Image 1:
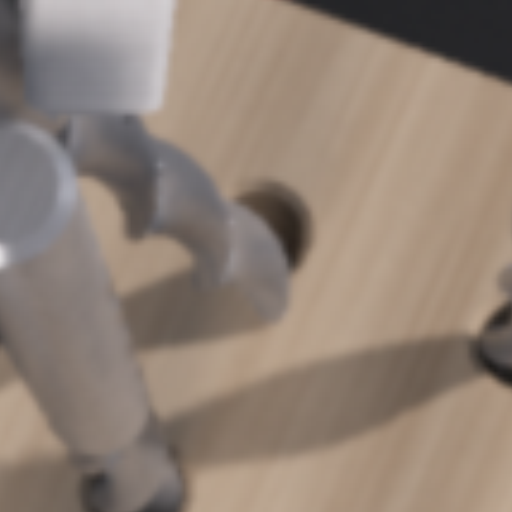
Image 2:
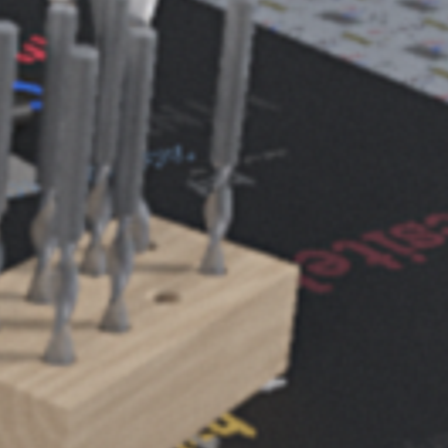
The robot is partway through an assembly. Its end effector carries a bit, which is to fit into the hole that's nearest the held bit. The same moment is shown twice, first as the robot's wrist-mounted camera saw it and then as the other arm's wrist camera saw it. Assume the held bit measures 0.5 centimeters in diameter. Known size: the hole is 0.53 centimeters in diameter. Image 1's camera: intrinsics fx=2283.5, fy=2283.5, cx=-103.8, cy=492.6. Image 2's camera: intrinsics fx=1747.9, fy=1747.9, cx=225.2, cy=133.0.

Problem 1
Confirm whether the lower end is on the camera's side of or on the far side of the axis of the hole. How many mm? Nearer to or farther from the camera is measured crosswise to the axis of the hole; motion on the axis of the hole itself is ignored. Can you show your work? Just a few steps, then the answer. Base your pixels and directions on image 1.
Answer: Image 1: lower end at (263, 283), hole at (256, 232)
Image 2: lower end at (140, 249), hole at (141, 244)
Let g be the gap along the axis, d the offset away from image 1's camera, and s the offset to the right in image 1
s ≈ 0.1 mm
In image 1 it looks -2.8 mm out along the axis: 0.29 g + 0.96 d = -2.8
In image 2 it looks -0.9 mm out along the axis: 0.91 g + 0.4 d - 0.01 s = -0.9
Solving: g = 0.3 mm, d = -3.0 mm
=> 3.0 mm to the camera's side
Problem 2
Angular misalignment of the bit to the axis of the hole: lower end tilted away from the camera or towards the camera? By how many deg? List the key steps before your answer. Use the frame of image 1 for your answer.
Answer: Lower end at (263, 283)
30 mm back along its center line: (98, 150)
If it were straight, that would be at (242, 94)
The difference has a component of 29.6 px towards the camera
At about 21.95 px/mm, that's 29.6 / 21.95 = 1.3 mm
Its upper end leans asin(1.3 / 30) = 2° that way, so its lower end points away from the camera
=> 2° away
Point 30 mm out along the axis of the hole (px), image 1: (233, 31)
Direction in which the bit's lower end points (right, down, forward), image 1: [0.39, 0.11, 0.92]
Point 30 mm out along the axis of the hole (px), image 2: (155, 98)
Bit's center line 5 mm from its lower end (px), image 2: (137, 226)
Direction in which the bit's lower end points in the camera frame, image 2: [0.11, 0.92, 0.38]
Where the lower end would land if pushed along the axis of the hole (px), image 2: (140, 251)
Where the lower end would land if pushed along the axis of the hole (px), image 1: (263, 285)
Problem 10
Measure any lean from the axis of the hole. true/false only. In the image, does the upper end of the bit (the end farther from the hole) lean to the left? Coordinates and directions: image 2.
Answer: true
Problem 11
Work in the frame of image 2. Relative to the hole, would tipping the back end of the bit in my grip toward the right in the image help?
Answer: Yes
